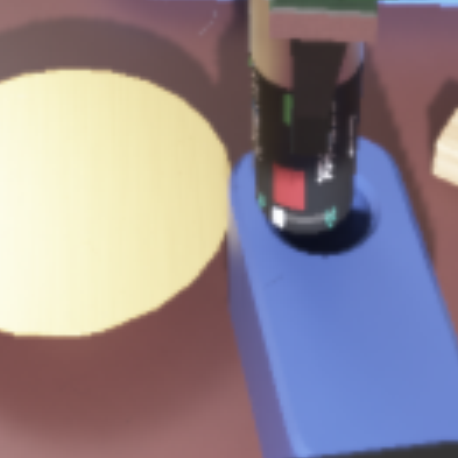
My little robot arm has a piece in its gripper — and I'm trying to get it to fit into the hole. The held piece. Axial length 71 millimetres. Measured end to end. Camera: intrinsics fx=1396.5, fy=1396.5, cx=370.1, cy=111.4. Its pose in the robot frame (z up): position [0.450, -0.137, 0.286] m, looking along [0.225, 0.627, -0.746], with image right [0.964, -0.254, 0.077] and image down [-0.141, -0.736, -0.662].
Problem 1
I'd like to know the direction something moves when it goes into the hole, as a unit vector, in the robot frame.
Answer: [0.00, 0.00, -1.00]

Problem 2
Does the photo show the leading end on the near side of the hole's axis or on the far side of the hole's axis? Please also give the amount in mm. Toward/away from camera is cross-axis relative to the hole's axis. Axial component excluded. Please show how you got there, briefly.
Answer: Leading end at (304, 191), hole at (322, 208)
Gap along the axis ≈ 6.9 mm
Pushed straight in, it lands at (303, 211)
Its miss has a component of 5.2 px to the near side
Scale that way ≈ 3.68 px/mm
Offset = 5.2 / 3.68 = 1.4 mm
Final answer: 1.4 mm to the near side

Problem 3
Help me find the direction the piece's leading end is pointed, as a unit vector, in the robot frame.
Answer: [0.05, 0.07, -1.00]

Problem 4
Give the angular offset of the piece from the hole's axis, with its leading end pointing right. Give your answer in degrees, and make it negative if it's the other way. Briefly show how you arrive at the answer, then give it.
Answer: Leading end at (304, 191)
10 mm back along its center line: (305, 164)
If it were straight, that would be at (307, 161)
The difference has a component of 1.4 px left
At about 4.86 px/mm, that's 1.4 / 4.86 = 0.3 mm
Its rear end leans asin(0.3 / 10) = 2° that way, so its leading end points right
Final answer: 2

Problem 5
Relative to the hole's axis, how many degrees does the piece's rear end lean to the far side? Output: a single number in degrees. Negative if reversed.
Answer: -4

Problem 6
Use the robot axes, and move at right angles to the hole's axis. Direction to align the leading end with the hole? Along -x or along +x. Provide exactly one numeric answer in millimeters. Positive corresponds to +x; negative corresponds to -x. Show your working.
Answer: Move right ≈ 4.0 mm, along [0.96, -0.29, 0.00]
Move to the far side ≈ 1.4 mm, along [0.29, 0.96, 0.00]
x: 4.0 × 0.96 + 1.4 × 0.29 = 4.2 mm
Final answer: 4.2
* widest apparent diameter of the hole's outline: 100 px
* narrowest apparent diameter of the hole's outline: 79 px
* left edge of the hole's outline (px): (272, 204)
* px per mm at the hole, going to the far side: 3.7
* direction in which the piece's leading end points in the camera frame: [-0.05, 0.60, 0.80]
